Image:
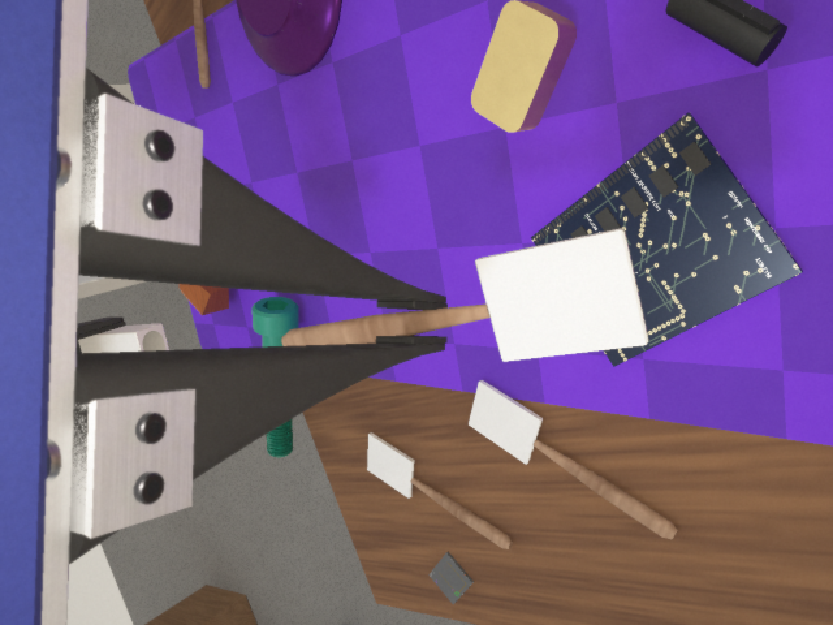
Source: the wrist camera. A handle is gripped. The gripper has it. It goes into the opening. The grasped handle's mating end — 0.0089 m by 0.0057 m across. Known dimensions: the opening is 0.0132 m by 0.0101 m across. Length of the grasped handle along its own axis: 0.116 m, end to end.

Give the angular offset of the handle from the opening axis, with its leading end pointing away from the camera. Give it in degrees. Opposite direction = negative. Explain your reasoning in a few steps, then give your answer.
Leading end at (285, 343)
50 mm back along its center line: (411, 323)
If it were straight, that would be at (414, 337)
The difference has a component of 2.4 px towards the camera
At about 1.6 px/mm, that's 2.4 / 1.6 = 1.5 mm
Its back end leans asin(1.5 / 50) = 2° that way, so its leading end points away from the camera
So: 2
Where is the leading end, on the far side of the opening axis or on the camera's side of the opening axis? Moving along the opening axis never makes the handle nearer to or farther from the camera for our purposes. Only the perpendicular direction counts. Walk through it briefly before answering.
Leading end at (285, 343), opening at (154, 347)
Gap along the axis ≈ 69.5 mm
Pushed straight in, it lands at (148, 349)
Its miss has a component of 6.6 px towards the camera
Scale that way ≈ 2.15 px/mm
Offset = 6.6 / 2.15 = 3.1 mm
So: camera's side
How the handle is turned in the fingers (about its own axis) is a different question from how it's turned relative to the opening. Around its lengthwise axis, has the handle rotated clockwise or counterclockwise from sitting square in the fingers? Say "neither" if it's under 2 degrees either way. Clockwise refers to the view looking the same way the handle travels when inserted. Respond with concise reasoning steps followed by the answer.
Across its leading end, its midline runs from (283, 336) to (288, 350)
Square in the fingers, that would run from (285, 335) to (286, 351)
So it's rolled about 20° counterclockwise
So: counterclockwise
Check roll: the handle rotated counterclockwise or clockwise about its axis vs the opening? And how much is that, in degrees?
3 degrees counterclockwise
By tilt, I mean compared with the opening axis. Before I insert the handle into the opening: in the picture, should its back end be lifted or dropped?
Dropped
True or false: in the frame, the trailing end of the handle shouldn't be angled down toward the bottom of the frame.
False
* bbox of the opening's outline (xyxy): [142, 330, 166, 363]
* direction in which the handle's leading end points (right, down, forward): [-0.86, 0.15, 0.50]
